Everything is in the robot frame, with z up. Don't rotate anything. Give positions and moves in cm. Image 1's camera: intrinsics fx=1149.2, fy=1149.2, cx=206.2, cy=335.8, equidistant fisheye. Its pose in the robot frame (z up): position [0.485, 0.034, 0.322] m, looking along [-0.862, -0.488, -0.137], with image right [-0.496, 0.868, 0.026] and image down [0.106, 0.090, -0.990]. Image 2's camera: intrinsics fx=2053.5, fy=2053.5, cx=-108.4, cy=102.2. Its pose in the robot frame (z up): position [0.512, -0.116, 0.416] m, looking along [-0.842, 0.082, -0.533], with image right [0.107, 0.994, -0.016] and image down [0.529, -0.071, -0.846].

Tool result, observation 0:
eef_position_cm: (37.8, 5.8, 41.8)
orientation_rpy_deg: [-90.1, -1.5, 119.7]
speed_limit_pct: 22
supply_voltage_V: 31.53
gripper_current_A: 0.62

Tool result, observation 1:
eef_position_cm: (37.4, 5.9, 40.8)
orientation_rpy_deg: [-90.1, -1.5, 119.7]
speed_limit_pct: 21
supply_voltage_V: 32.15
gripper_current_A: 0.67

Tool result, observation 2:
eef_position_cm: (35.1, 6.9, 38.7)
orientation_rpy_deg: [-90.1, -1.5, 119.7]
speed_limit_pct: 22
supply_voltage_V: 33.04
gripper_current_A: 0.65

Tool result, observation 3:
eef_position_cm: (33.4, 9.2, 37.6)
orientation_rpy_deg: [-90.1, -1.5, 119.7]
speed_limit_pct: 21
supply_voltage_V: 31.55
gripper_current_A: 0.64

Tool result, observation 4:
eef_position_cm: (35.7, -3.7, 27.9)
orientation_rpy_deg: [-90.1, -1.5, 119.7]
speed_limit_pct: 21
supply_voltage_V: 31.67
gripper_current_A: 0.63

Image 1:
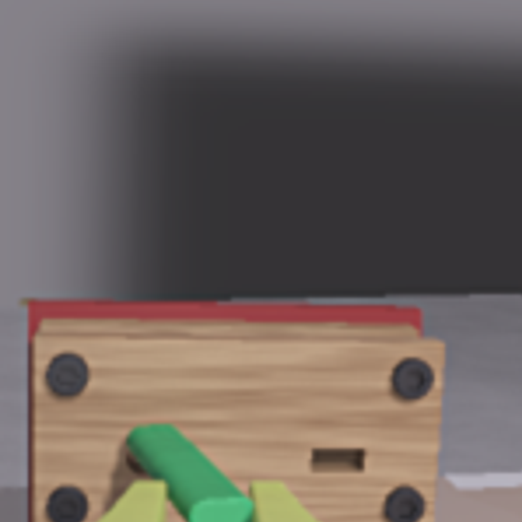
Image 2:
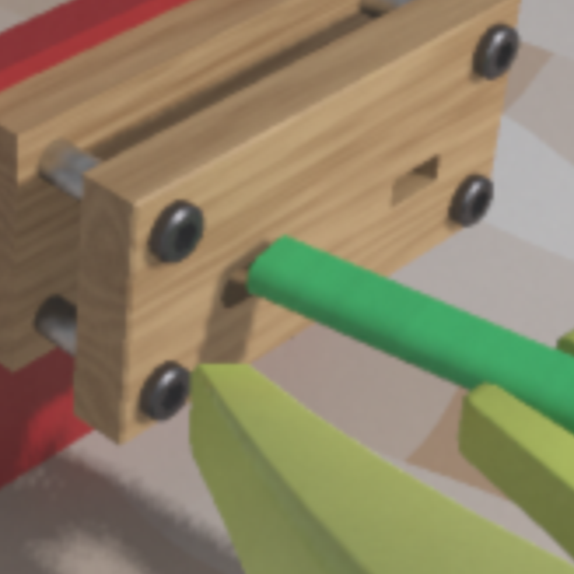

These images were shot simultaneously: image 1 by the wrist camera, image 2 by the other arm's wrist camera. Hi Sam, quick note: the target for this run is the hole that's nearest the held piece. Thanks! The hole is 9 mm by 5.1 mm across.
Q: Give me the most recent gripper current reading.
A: 0.63 A

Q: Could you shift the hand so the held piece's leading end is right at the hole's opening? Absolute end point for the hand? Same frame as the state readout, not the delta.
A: (35.5, -3.8, 27.5)

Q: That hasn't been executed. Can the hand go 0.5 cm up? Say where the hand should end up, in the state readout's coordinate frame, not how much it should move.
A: (35.7, -3.7, 28.4)

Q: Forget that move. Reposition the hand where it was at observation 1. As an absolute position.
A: (37.4, 5.9, 40.8)
